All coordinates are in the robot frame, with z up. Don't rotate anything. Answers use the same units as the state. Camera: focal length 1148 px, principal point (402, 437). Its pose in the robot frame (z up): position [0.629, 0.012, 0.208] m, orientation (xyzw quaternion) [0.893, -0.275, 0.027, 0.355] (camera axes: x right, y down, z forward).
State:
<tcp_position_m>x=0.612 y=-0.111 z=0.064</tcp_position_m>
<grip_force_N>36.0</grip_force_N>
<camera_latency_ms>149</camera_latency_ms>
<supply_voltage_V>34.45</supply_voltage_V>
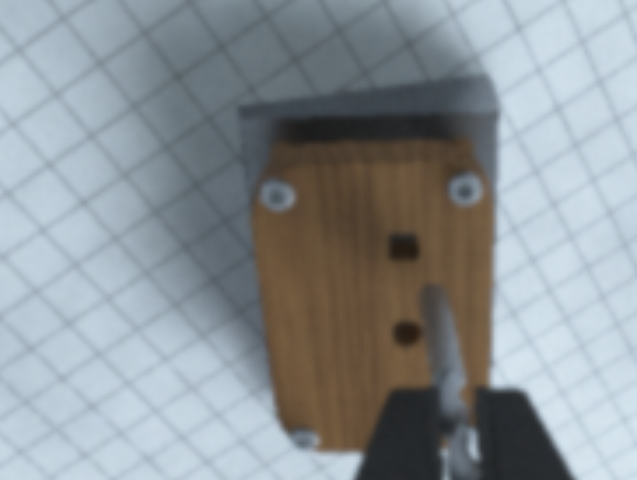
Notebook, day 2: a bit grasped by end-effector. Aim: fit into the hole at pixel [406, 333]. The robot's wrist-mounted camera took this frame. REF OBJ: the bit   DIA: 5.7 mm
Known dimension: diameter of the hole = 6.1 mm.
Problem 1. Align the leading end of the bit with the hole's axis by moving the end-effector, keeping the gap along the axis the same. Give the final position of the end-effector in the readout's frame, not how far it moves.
x=0.602 y=-0.118 z=0.063
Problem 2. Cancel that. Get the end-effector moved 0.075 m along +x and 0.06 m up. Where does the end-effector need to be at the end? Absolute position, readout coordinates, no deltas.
x=0.687 y=-0.111 z=0.124
